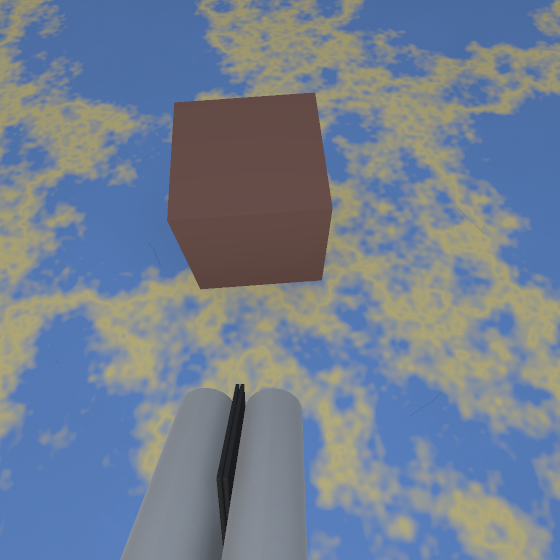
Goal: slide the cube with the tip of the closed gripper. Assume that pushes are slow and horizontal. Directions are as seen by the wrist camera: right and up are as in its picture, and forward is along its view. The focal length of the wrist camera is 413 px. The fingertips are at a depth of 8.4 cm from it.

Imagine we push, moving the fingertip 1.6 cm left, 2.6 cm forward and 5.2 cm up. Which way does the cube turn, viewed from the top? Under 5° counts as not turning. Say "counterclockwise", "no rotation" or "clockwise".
clockwise

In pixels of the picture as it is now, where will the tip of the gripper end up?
[190, 200]

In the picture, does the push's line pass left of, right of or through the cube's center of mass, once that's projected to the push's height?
Left of it
